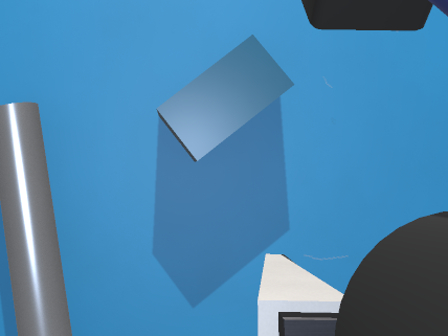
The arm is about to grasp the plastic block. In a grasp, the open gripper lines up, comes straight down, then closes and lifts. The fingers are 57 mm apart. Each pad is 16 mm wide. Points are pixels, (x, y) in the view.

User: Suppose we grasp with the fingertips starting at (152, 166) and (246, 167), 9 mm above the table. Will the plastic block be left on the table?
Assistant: Yes.
